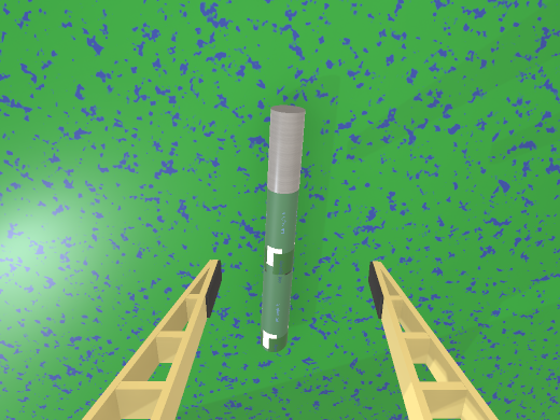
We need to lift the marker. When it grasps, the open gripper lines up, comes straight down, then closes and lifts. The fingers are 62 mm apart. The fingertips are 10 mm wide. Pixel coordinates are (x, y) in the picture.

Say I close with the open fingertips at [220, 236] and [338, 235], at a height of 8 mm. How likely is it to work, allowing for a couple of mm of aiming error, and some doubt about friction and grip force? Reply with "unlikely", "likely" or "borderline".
borderline
